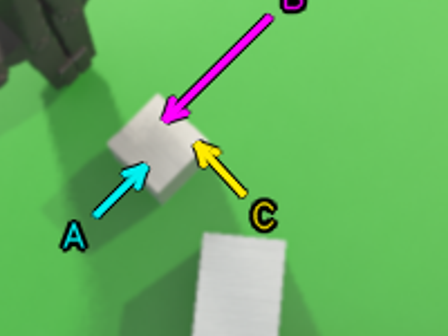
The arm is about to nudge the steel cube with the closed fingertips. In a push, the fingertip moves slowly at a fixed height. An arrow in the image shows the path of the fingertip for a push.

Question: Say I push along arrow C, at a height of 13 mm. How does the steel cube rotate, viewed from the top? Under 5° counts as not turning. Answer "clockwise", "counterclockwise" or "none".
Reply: counterclockwise
